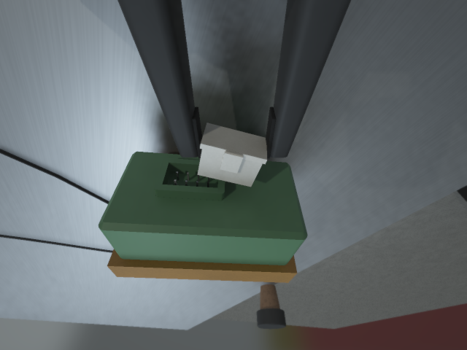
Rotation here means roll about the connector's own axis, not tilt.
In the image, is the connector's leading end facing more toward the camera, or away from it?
away
